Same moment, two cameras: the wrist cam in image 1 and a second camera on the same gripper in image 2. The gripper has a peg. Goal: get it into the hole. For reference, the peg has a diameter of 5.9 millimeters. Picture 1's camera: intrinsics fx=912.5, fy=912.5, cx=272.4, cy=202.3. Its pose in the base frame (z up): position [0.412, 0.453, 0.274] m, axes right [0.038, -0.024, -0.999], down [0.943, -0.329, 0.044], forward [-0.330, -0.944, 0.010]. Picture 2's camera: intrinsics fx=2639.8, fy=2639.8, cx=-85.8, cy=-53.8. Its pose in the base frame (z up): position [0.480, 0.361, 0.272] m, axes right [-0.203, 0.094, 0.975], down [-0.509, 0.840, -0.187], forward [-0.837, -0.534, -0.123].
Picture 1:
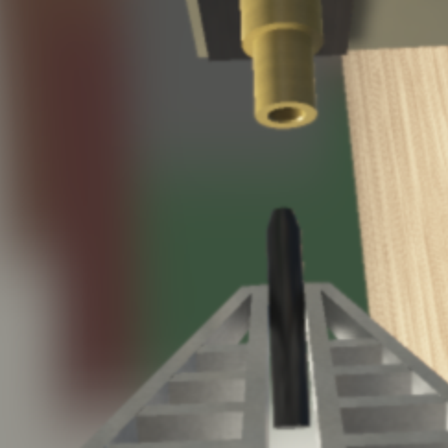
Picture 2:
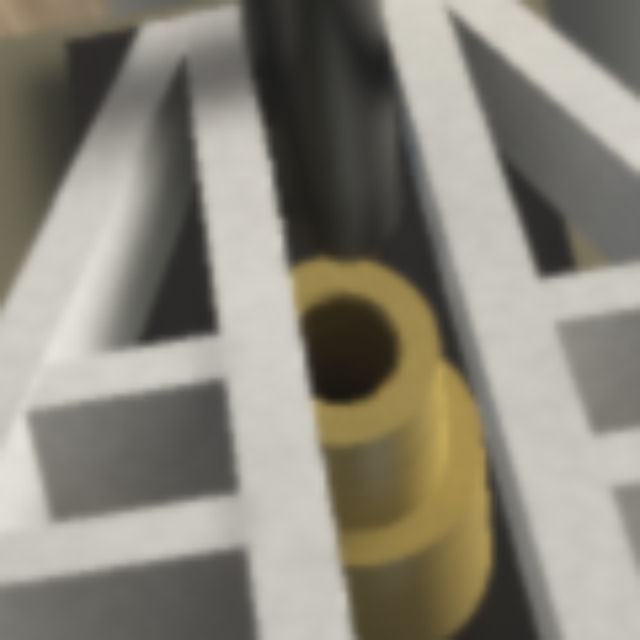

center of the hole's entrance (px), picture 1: [286, 115]
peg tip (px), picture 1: [282, 211]
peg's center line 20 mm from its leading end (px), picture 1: [287, 327]
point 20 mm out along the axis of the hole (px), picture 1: [291, 222]
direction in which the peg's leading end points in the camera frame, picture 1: [-0.04, -0.94, 0.33]
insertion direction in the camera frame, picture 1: [-0.04, -0.94, 0.33]
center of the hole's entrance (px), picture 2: [337, 349]
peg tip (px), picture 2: [345, 229]
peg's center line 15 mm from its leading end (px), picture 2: [323, 85]
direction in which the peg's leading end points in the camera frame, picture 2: [0.20, 0.51, 0.84]
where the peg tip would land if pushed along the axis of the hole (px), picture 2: [368, 372]
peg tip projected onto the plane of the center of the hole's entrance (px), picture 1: [278, 112]

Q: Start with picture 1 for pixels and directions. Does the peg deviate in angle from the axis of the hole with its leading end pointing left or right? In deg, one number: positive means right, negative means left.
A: 0

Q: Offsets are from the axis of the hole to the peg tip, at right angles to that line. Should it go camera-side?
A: No.

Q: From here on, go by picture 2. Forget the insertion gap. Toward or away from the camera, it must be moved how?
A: Away from the camera

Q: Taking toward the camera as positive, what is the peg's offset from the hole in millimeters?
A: 1.5 mm
